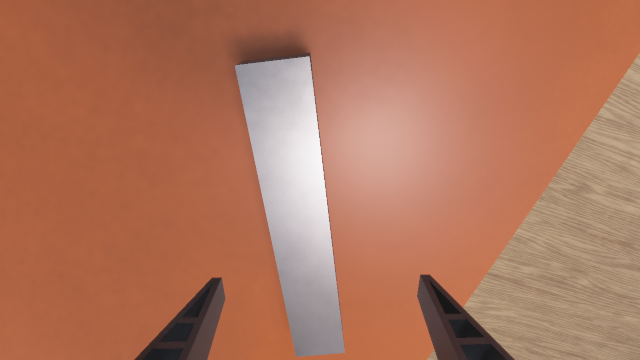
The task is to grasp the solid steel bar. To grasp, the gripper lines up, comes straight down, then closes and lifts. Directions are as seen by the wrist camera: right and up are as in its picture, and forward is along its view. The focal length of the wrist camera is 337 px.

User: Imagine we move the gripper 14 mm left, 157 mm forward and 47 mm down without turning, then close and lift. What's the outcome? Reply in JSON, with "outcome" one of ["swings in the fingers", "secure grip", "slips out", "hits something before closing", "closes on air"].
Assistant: {"outcome": "swings in the fingers"}
